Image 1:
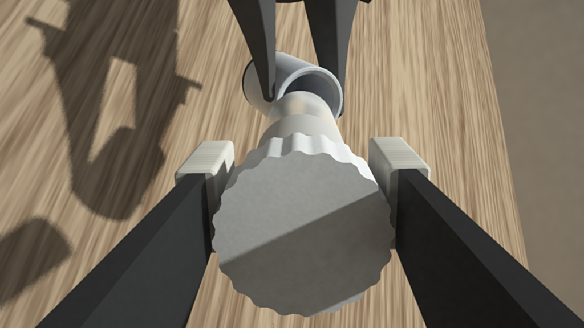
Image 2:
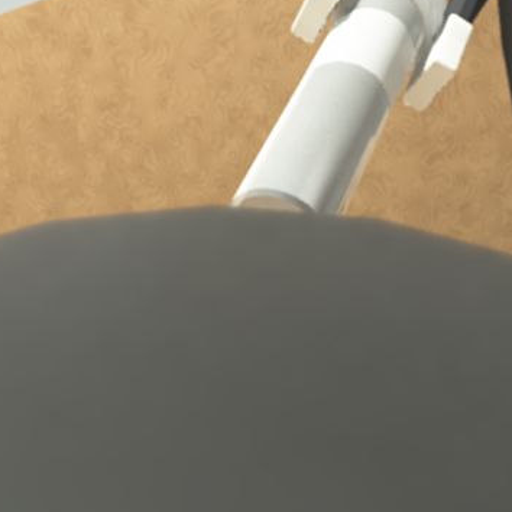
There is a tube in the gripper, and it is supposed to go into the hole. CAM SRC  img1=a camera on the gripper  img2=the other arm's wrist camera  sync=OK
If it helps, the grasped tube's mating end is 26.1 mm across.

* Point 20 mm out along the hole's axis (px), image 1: (330, 116)
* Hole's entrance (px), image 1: (310, 104)
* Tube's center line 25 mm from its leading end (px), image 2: (311, 164)
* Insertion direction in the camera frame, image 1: [-0.39, -0.36, 0.85]
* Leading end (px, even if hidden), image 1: (300, 123)
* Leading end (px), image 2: (276, 232)
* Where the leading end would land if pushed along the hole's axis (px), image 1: (277, 107)
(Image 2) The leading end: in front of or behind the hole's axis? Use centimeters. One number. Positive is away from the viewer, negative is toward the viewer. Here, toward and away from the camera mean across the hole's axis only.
+0.6
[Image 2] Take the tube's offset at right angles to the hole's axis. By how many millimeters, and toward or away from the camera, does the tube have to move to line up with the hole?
6 mm toward the camera.
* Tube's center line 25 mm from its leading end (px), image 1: (300, 138)
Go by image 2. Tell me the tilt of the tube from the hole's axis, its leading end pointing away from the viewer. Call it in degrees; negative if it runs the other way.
-3
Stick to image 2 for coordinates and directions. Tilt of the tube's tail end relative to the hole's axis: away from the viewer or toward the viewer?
Away
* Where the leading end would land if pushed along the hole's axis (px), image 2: (282, 321)
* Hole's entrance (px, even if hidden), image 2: (214, 310)
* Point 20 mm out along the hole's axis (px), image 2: (213, 236)
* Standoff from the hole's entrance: 2.5 cm
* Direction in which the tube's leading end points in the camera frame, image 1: [0.02, -0.29, 0.96]
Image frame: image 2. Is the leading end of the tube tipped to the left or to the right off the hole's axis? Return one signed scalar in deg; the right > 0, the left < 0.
-24
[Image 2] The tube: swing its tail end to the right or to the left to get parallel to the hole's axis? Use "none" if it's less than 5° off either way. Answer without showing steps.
Left
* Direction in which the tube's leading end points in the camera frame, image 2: [-0.41, 0.79, -0.45]
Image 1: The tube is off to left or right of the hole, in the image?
Left
